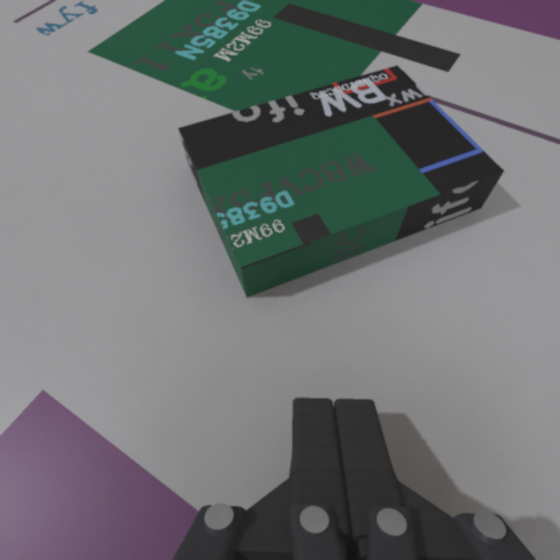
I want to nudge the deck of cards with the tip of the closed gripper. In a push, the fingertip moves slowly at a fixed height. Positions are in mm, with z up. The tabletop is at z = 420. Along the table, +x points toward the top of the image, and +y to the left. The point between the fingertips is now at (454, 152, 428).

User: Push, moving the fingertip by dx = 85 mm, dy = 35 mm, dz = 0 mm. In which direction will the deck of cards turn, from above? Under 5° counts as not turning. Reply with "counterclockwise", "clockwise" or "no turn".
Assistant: clockwise

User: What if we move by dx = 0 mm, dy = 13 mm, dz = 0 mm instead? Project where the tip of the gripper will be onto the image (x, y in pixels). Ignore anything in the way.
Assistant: (276, 425)

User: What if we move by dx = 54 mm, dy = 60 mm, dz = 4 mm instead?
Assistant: (121, 238)
